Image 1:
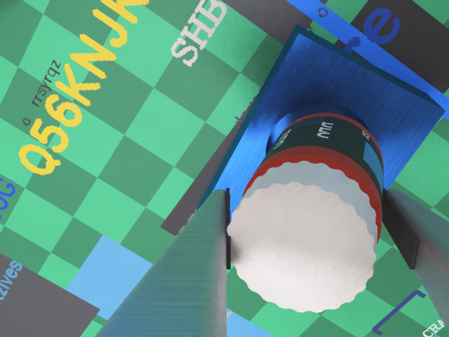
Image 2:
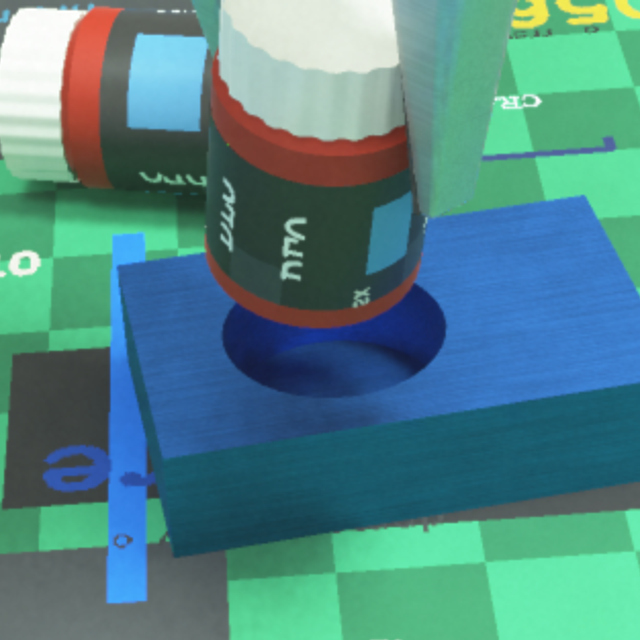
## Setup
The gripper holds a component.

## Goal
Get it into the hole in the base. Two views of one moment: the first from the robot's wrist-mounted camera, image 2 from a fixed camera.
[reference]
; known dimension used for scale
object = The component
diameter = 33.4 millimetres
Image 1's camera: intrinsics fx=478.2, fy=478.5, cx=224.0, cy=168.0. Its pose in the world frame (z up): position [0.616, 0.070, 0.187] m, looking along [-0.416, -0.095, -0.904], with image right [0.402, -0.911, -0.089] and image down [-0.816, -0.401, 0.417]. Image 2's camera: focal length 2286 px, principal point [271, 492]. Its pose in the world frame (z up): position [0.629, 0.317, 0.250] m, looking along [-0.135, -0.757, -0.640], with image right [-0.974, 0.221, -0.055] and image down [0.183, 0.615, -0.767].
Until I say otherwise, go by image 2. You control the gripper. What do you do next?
Swing the component's rear end 6 deg left and 11 deg away from the camera, pivoting on its leading end. Move the component 2.8 mm right and 1.3 mm away from the camera. Then push it straight in.
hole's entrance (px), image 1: [318, 154]
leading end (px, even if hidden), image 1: [326, 164]
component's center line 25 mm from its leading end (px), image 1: [314, 199]
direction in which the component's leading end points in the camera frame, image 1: [0.31, -0.37, 0.88]
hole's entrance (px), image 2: [333, 329]
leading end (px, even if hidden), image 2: [312, 257]
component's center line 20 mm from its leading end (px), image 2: [321, 161]
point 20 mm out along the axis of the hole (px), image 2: [328, 223]
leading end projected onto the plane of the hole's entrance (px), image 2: [316, 335]
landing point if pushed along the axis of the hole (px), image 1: [321, 146]

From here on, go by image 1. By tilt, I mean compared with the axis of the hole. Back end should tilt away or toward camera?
away
